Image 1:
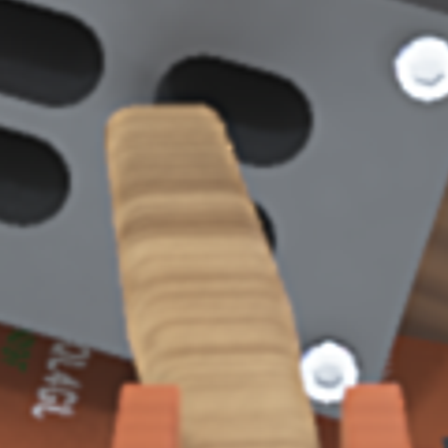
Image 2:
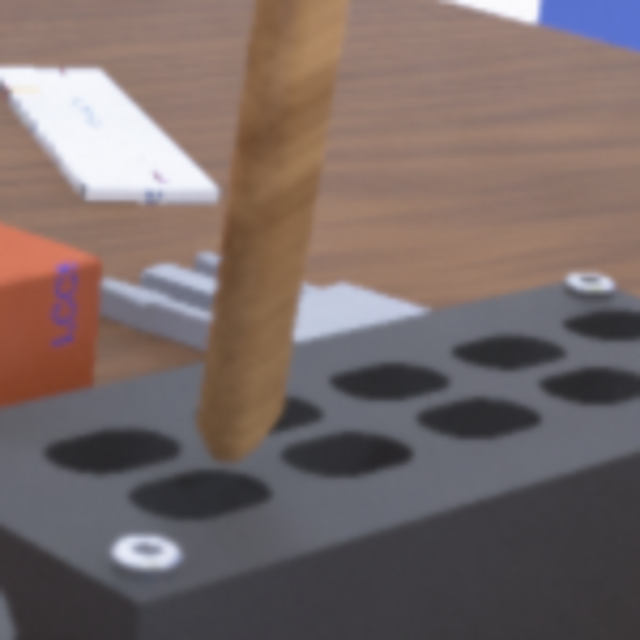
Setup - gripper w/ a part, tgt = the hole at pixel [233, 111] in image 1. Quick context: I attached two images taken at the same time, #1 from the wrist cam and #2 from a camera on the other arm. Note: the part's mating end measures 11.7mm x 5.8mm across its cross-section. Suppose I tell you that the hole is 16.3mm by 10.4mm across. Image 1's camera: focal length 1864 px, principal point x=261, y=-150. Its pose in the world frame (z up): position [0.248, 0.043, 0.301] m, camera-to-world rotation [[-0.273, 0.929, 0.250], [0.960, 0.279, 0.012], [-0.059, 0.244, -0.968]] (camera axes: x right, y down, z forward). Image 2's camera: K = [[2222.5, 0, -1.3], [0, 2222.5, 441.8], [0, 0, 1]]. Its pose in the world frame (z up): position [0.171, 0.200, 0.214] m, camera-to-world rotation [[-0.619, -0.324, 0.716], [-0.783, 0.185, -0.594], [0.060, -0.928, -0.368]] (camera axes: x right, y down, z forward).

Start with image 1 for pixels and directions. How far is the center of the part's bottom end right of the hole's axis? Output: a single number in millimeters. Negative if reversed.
-6.6
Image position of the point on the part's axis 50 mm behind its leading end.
x=205, y=302
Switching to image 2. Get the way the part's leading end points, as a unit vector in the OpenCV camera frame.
[-0.06, 0.82, 0.56]
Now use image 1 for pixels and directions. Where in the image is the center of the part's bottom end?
x=161, y=125
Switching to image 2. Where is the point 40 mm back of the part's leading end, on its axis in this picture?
x=287, y=96
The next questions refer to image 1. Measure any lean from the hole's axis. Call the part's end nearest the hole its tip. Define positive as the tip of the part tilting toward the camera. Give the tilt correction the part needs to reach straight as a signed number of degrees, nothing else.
10
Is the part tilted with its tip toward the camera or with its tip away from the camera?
It's tilted 10° with its tip away from the camera.
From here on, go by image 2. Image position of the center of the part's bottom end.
x=234, y=447
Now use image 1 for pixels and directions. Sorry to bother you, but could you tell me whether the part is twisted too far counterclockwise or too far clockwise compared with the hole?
Counterclockwise
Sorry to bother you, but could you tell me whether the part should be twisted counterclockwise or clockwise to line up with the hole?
Clockwise
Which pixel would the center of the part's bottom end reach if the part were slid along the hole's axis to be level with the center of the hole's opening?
x=165, y=113
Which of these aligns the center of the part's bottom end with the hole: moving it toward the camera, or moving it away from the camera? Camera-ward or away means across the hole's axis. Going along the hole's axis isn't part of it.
toward
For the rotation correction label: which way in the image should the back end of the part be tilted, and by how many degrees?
Left, 8°
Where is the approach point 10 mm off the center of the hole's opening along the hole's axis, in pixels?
x=225, y=151
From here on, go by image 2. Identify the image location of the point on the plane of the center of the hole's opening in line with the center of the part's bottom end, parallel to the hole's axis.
x=232, y=474
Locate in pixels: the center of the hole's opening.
x=200, y=494
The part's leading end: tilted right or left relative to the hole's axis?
left
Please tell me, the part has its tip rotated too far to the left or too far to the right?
Too far to the left.
